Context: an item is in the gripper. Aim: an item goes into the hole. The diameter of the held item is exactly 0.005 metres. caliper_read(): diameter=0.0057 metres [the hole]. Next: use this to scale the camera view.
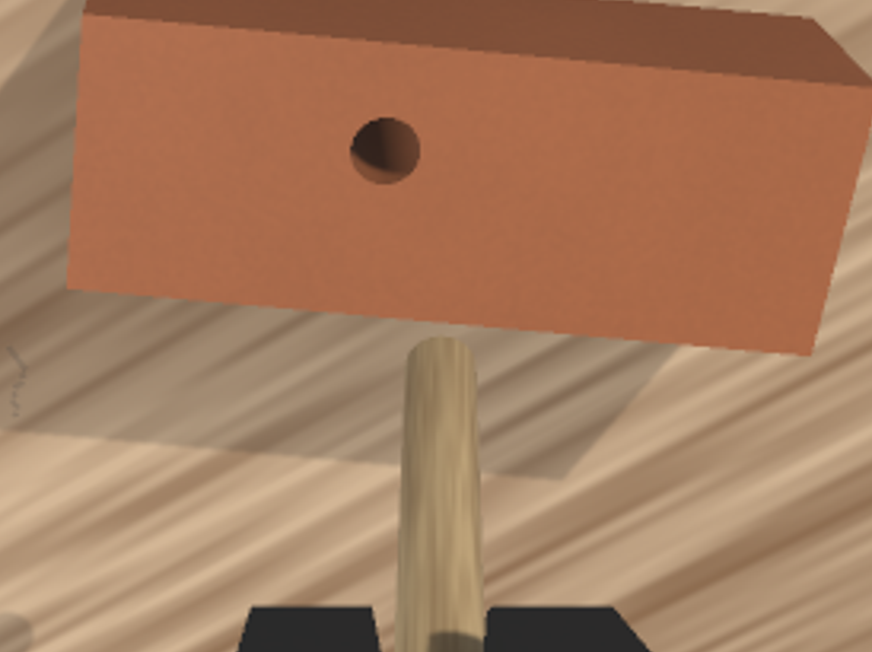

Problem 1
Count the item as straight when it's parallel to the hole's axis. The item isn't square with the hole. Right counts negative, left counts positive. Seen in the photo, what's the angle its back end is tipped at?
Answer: 4.8°
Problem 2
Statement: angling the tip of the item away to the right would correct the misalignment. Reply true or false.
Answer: false
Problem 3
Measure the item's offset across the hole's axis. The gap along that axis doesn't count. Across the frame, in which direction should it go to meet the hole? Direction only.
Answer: left
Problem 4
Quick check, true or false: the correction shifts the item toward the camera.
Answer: True
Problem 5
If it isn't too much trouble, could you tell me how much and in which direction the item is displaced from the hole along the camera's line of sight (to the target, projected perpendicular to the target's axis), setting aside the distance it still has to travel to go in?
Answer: 8 mm away from the camera
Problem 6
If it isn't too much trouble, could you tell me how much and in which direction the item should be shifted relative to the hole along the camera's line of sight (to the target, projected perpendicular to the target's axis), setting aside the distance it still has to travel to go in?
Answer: 8 mm toward the camera
